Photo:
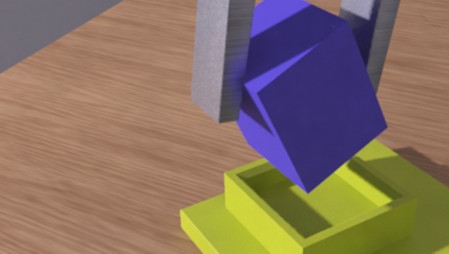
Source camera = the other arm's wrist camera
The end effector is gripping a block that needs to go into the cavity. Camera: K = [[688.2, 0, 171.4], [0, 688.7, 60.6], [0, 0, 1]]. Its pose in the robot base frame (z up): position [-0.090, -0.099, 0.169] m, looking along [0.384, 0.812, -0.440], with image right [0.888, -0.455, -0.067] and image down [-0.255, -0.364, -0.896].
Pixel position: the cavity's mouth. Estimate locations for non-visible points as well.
(316, 184)

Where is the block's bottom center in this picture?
(314, 136)

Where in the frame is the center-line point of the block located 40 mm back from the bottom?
(273, 47)

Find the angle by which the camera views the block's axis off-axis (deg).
46 degrees

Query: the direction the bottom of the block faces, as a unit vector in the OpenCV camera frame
[0.42, 0.72, 0.55]

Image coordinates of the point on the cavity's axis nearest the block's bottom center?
(317, 134)

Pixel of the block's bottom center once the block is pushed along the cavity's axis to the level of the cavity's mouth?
(313, 186)

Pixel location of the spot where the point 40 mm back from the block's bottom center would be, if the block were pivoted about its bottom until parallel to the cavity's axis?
(318, 25)

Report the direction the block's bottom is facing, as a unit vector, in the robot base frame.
[0.40, -0.01, -0.92]

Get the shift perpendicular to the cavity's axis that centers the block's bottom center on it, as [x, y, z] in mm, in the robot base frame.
[1.5, 0.3, 0.0]

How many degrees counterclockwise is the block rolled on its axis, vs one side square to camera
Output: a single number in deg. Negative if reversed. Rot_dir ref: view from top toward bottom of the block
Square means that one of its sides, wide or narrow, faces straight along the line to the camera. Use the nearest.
22

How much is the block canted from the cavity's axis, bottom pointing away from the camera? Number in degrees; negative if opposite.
15

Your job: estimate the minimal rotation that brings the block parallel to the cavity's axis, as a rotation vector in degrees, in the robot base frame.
[1, 24, 0]

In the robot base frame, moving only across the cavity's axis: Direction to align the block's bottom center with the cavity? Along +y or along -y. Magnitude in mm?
0 mm

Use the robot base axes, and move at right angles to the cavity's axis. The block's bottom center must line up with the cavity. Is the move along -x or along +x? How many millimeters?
+x, 1 mm
